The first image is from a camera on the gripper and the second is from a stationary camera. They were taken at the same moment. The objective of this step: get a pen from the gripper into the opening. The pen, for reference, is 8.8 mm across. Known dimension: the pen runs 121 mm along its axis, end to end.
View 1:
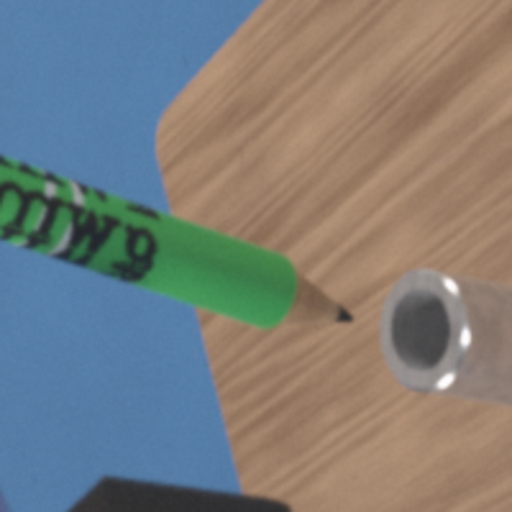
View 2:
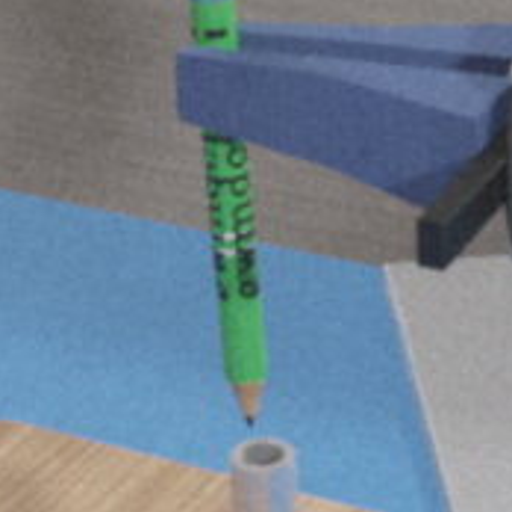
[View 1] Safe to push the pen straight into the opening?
Not yet. Swing the pen's back end 7.7° toward the bottom of the picture, pivoting on its leading end. Move the pen 2.7 mm toward the viewer. Then slide it straight in.
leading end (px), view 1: (351, 318)
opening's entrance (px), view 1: (419, 329)
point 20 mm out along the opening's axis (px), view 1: (273, 303)
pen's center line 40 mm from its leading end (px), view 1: (53, 215)
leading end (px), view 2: (250, 426)
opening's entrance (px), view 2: (262, 454)
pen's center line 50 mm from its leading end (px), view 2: (229, 196)
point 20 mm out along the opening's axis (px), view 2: (260, 368)
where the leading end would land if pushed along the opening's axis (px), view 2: (251, 458)
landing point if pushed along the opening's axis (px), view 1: (403, 328)
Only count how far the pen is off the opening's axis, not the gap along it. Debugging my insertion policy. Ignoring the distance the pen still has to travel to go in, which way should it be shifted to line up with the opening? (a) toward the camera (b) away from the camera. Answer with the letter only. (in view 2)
b
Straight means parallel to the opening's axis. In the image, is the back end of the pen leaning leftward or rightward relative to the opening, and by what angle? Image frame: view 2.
Leftward, 3.5°
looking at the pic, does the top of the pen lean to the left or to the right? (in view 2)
left
